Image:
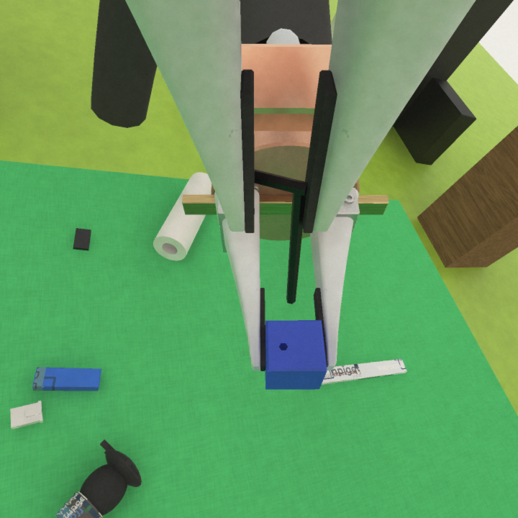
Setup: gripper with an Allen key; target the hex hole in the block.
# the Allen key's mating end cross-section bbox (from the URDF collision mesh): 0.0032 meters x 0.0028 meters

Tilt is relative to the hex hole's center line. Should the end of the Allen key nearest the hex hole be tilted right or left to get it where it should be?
left
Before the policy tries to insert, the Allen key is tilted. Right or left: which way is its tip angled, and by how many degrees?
Right, 2 degrees
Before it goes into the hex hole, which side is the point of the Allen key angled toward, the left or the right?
It's angled toward the right.
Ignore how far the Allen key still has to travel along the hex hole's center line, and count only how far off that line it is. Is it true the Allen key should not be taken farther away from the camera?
Yes
